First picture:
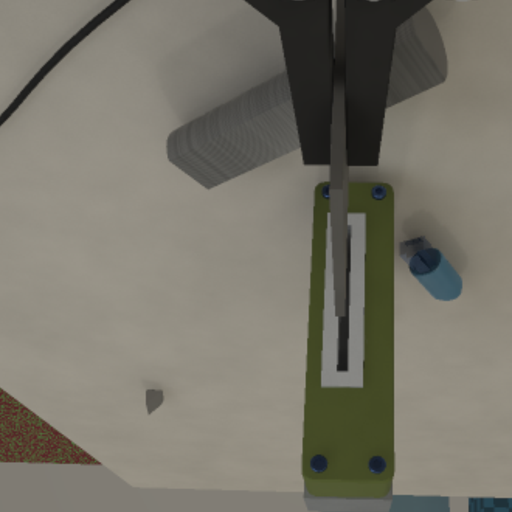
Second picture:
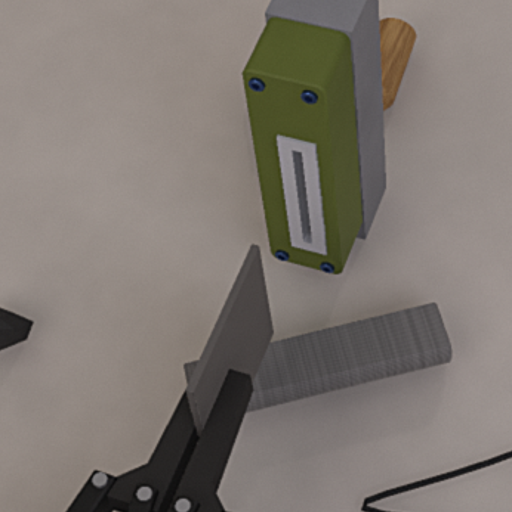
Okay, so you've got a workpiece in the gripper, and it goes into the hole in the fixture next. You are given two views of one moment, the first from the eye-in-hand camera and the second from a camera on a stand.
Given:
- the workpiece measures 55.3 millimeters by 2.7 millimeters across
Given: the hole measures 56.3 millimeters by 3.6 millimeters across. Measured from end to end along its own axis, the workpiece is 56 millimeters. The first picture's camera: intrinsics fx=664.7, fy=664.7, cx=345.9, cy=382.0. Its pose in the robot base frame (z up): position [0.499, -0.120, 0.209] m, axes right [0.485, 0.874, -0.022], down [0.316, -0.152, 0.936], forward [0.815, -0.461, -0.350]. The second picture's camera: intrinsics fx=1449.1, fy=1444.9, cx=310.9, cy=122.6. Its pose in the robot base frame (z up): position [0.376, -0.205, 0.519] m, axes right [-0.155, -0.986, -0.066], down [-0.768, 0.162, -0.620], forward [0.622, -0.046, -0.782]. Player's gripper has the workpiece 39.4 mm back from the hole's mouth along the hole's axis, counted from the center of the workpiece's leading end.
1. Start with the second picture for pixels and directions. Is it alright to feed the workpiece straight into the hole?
Yes. It's lined up and straight, so slide it straight in.
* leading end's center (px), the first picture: (342, 229)
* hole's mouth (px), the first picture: (344, 295)
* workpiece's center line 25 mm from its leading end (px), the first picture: (341, 174)
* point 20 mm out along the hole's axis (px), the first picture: (343, 265)
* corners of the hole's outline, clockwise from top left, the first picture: (341, 224), (351, 225), (347, 371), (336, 371)
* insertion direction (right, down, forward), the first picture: [0.01, 0.35, 0.94]
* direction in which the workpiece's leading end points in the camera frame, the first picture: [0.01, 0.35, 0.94]
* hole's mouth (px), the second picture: (302, 199)
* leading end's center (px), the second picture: (263, 289)
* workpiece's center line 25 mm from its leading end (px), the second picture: (236, 351)
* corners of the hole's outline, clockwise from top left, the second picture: (291, 149), (301, 152), (312, 244), (303, 241)
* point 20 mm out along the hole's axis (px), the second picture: (282, 244)
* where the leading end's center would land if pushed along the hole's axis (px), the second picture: (302, 199)
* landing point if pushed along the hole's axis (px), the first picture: (344, 294)
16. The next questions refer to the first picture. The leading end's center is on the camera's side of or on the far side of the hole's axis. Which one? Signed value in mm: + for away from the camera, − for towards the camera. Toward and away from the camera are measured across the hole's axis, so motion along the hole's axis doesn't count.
+0.1
